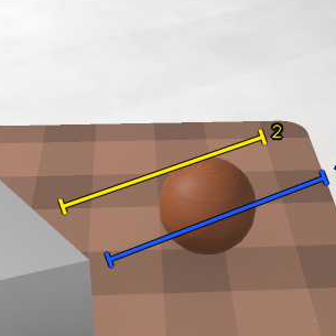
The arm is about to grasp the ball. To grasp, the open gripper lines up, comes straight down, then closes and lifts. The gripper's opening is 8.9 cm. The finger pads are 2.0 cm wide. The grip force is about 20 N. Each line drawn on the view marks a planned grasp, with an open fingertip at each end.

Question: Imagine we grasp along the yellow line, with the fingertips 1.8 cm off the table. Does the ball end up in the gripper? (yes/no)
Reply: no
